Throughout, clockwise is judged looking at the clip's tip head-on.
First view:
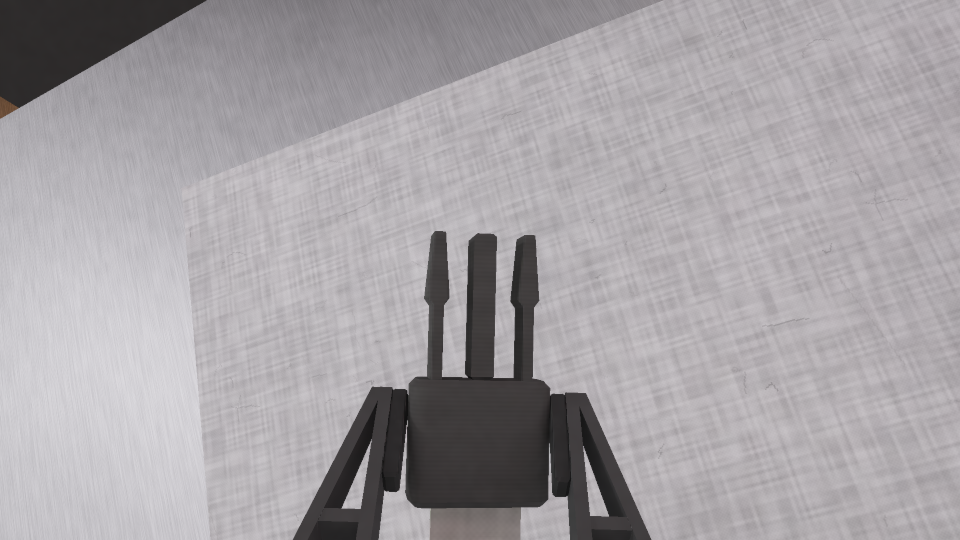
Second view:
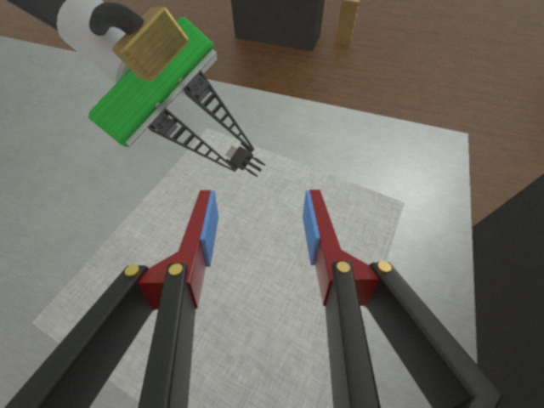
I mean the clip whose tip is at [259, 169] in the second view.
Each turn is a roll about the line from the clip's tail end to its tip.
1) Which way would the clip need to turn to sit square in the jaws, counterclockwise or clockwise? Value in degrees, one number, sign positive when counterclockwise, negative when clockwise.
-9
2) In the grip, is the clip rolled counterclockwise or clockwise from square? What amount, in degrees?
counterclockwise, 9 degrees
